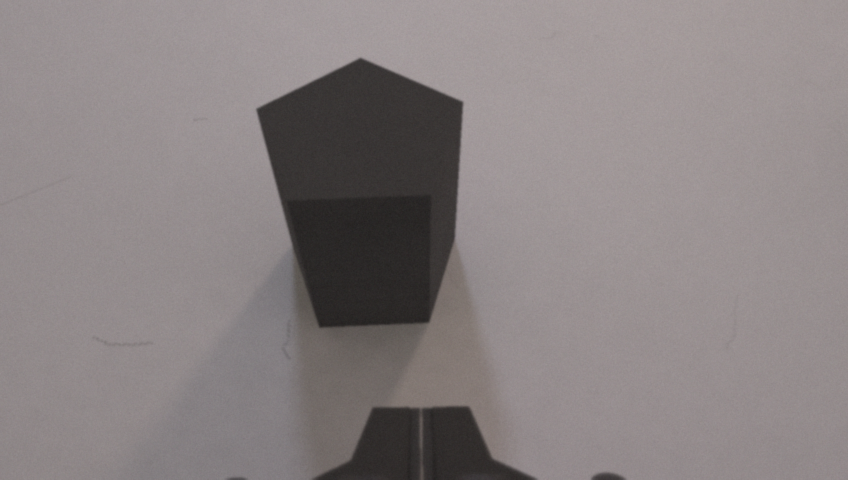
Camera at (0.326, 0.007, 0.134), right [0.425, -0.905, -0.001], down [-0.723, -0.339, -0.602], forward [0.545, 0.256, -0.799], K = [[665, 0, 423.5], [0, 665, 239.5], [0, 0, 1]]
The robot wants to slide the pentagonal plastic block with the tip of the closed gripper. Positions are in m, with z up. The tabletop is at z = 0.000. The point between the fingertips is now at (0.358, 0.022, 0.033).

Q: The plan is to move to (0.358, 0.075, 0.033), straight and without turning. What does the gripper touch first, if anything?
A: Nothing

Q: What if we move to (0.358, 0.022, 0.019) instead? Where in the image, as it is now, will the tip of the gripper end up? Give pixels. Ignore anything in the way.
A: (421, 479)

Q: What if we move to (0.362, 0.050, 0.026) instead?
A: (284, 377)

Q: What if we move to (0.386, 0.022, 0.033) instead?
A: (489, 308)

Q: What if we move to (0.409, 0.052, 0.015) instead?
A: (398, 224)

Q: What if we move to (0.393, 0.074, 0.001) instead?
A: (290, 274)
